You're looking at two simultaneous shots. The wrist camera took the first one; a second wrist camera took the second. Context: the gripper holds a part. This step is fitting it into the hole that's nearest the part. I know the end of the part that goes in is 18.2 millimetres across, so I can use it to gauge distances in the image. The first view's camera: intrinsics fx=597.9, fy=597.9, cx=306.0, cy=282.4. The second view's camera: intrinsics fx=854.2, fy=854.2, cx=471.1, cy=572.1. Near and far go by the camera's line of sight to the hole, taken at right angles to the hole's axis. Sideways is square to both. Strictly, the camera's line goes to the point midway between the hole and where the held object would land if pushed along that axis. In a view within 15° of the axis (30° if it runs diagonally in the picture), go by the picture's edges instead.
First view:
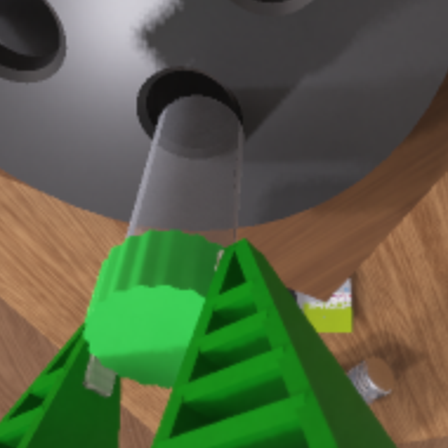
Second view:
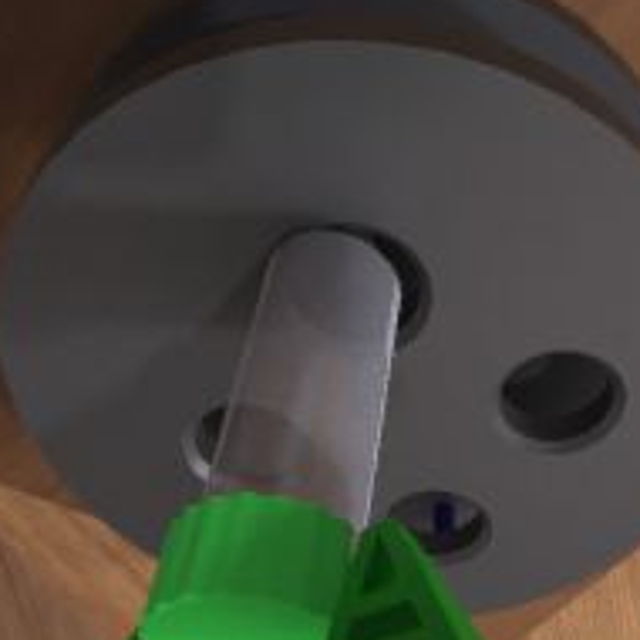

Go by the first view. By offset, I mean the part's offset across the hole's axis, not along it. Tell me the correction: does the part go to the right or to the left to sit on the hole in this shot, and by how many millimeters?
To the left, 3.2 millimeters
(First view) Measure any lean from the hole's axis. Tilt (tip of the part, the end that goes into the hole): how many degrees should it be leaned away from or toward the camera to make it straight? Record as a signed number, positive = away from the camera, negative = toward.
-4.9°
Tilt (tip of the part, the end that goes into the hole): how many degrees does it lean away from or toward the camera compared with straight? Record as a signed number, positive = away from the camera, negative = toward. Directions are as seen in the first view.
4.9°
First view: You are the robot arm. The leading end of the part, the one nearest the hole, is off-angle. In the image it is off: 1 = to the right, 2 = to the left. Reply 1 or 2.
2
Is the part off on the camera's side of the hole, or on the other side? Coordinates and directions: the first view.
the other side
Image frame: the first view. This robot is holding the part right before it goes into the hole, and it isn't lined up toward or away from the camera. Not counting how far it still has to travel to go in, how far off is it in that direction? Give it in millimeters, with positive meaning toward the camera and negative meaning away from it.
-2.0 mm
